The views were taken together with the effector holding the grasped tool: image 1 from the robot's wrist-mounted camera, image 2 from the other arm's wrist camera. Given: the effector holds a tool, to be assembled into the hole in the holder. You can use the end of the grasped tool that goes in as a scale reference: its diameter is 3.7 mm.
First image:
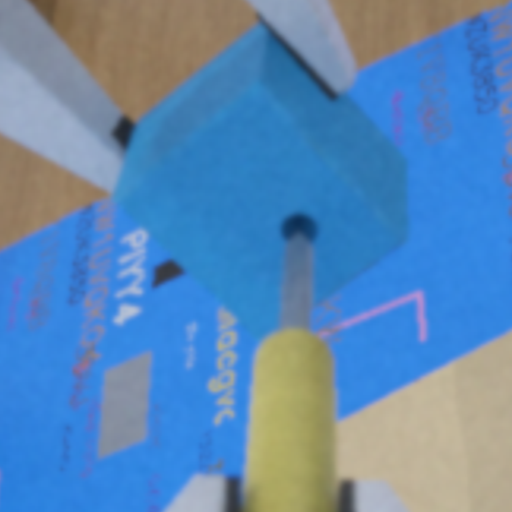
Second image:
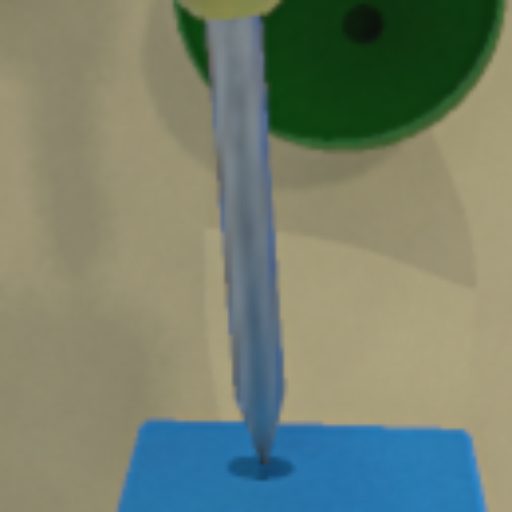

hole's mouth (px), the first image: (299, 230)
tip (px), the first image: (299, 233)
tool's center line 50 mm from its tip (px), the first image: (292, 432)
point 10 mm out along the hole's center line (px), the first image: (295, 268)
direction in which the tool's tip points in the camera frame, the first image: [-0.01, -0.53, 0.85]
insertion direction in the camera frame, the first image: [0.03, -0.60, 0.80]
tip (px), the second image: (264, 463)
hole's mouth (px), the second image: (260, 467)
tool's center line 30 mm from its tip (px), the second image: (236, 64)
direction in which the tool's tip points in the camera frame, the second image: [0.06, 0.87, 0.49]
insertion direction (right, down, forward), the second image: [-0.03, 0.89, 0.45]
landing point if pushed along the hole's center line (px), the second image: (264, 466)
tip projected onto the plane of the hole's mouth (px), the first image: (299, 233)
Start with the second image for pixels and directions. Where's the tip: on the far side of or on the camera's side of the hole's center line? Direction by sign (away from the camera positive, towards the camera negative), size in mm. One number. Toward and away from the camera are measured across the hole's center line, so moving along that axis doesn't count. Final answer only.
0.3
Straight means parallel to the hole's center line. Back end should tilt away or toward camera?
away
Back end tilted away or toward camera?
toward
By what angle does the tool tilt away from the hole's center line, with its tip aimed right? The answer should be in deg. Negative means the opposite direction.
5
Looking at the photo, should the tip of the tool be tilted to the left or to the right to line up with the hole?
To the left.
